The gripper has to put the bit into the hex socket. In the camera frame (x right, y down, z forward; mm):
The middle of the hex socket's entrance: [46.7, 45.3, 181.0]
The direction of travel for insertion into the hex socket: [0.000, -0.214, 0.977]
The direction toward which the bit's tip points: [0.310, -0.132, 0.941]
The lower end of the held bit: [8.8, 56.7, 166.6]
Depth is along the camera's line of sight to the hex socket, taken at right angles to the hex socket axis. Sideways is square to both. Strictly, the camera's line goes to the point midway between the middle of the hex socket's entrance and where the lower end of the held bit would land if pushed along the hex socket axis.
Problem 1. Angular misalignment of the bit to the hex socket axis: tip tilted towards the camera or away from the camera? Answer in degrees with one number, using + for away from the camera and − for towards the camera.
+10
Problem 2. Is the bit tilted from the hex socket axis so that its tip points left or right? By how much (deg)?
right, 16°
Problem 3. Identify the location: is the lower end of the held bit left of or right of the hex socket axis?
left
